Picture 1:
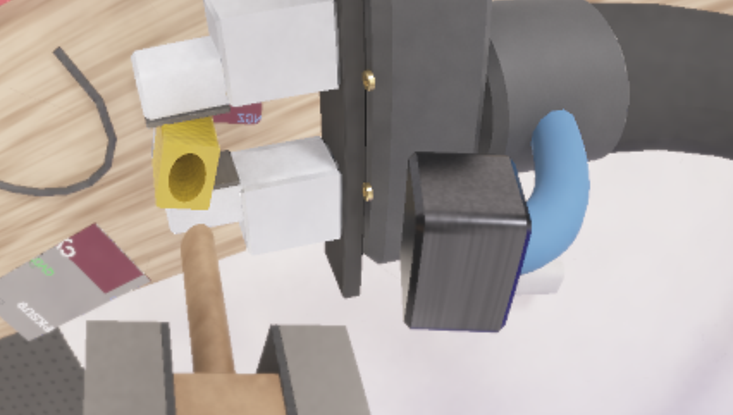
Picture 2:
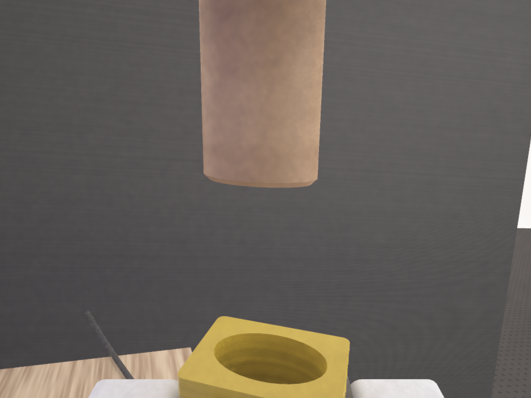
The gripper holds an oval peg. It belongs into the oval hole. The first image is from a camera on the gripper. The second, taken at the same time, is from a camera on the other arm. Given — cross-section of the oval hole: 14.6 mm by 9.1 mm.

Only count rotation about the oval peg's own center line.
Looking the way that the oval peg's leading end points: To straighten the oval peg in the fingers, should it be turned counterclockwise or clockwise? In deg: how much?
0°
